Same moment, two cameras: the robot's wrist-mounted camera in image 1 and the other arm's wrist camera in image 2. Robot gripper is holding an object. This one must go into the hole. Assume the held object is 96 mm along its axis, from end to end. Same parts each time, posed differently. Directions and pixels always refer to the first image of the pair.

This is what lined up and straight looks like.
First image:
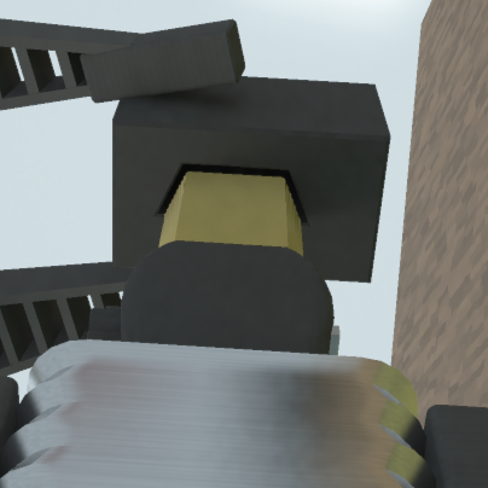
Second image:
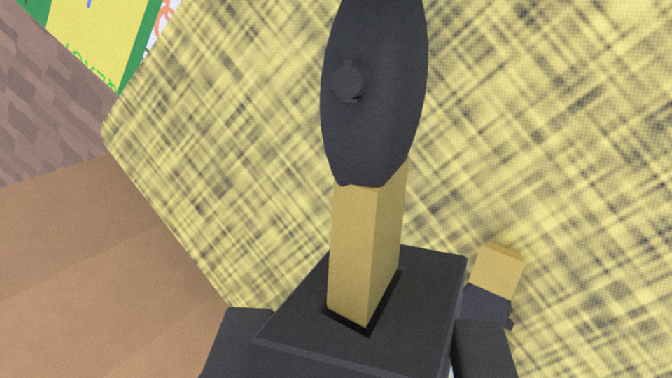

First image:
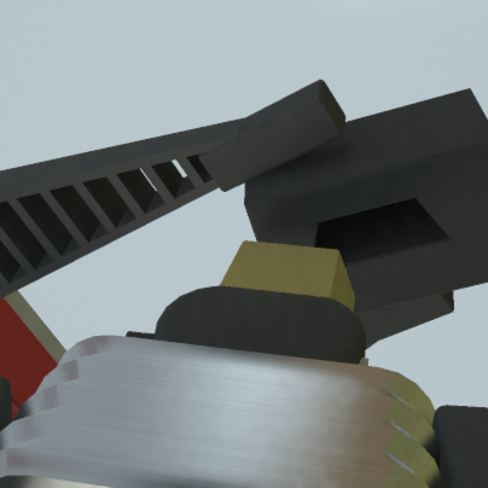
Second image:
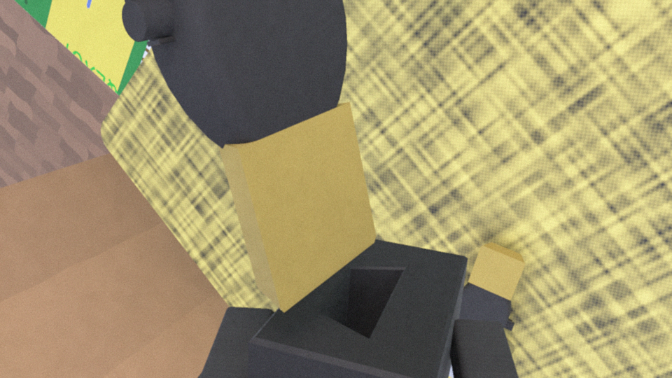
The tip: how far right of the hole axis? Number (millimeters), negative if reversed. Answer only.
-17.5
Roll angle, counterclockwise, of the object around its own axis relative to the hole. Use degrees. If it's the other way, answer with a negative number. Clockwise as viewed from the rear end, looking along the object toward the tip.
-19.0

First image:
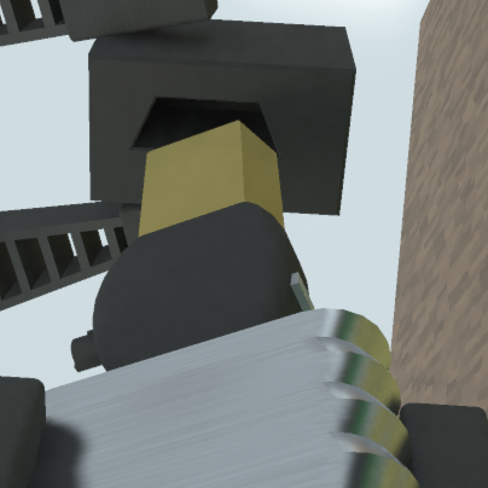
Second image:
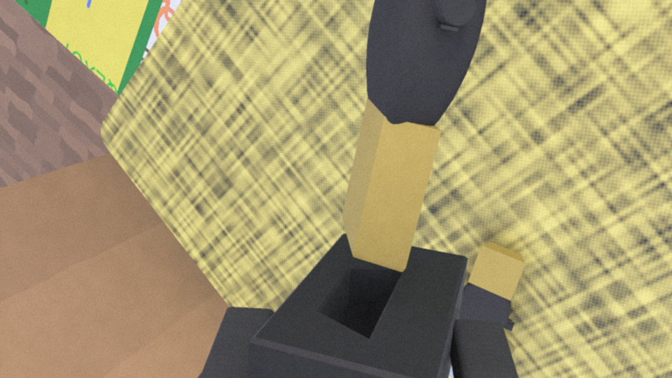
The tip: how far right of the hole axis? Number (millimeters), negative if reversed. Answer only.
-0.1
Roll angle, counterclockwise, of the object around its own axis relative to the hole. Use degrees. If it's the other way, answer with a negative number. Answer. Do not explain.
24.6

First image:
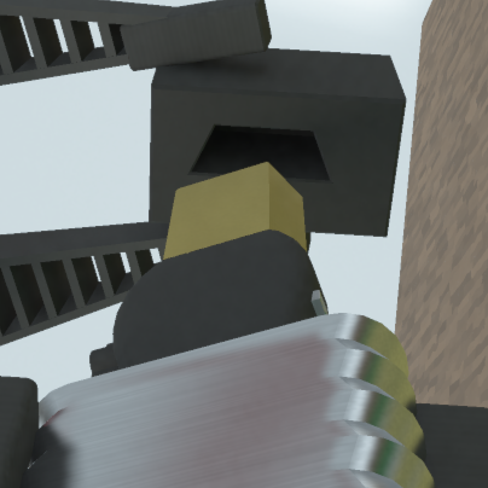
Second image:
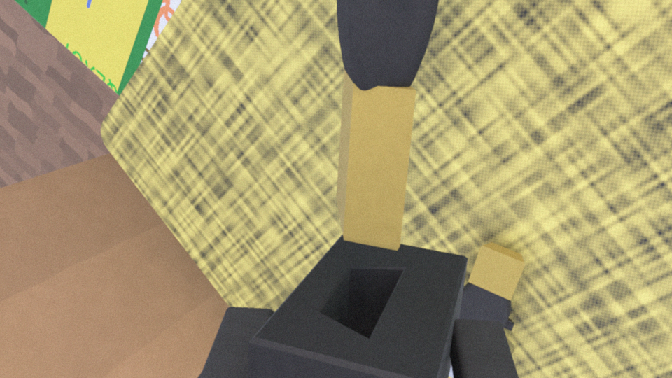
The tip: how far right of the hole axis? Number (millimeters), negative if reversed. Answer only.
-6.2
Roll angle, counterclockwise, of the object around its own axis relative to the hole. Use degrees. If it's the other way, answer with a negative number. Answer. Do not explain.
22.4

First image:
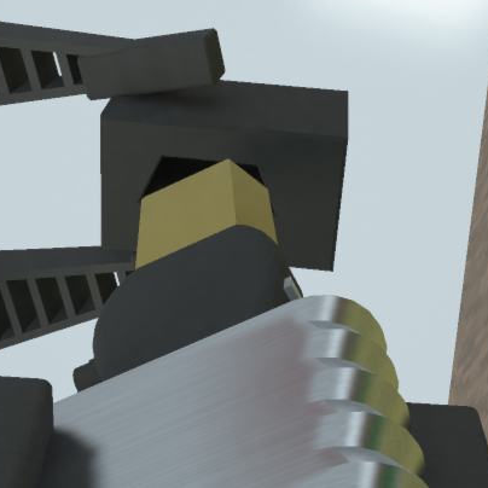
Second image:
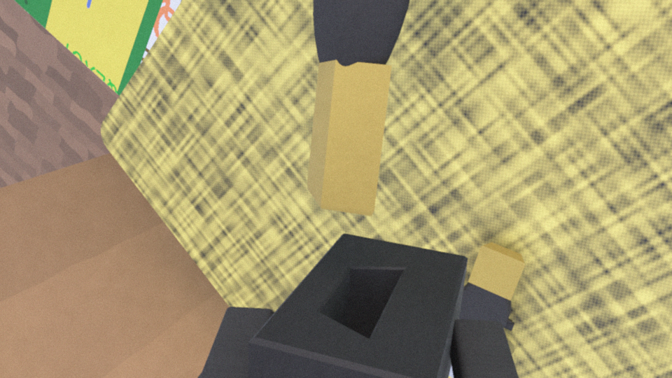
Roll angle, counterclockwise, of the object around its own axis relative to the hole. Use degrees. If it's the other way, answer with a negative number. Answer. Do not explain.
28.8

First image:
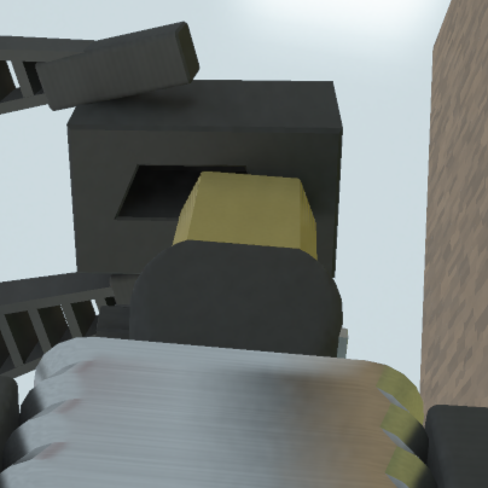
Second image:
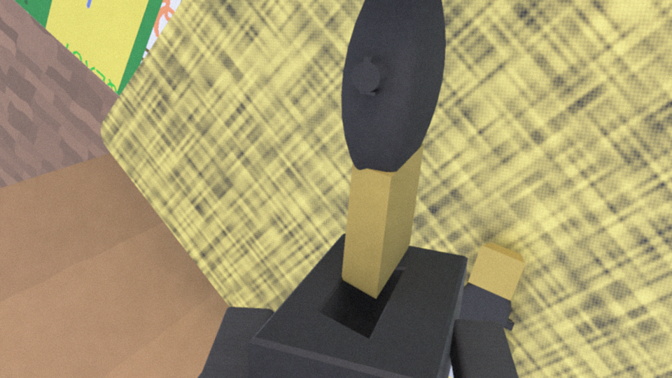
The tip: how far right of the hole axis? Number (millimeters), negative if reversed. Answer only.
11.2
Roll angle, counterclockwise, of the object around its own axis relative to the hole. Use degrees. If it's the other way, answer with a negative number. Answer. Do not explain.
-2.9
